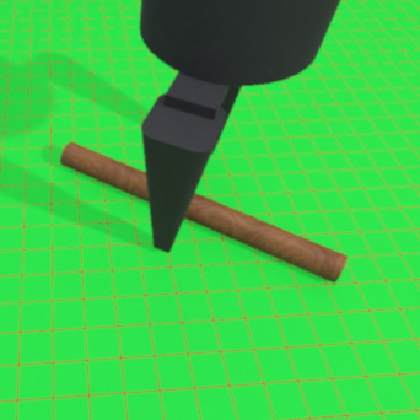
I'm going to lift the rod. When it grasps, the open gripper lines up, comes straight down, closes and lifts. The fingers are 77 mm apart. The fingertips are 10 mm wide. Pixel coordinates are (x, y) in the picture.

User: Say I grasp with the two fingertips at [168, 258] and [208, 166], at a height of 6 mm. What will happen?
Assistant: It's held firmly, and lifts cleanly.
